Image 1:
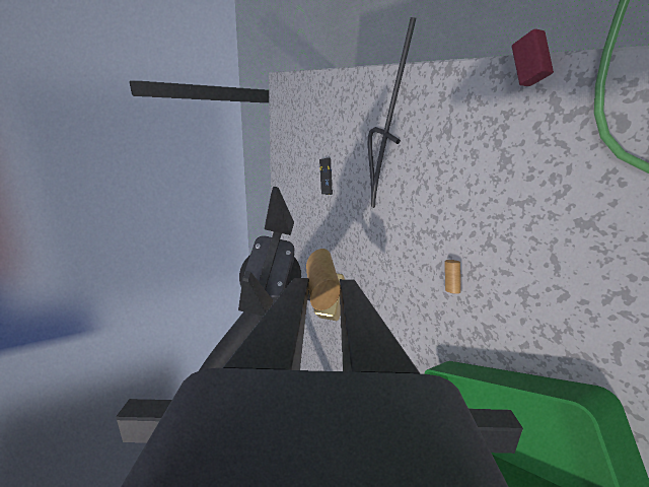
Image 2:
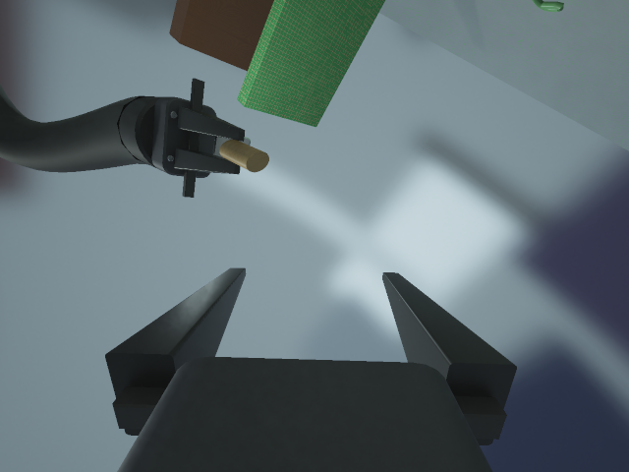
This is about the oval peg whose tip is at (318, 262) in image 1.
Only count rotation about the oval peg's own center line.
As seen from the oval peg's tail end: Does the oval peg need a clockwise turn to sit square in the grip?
no
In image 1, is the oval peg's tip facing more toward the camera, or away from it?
away
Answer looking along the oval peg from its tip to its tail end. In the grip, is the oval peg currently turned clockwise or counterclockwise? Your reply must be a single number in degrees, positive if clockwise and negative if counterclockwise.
-26
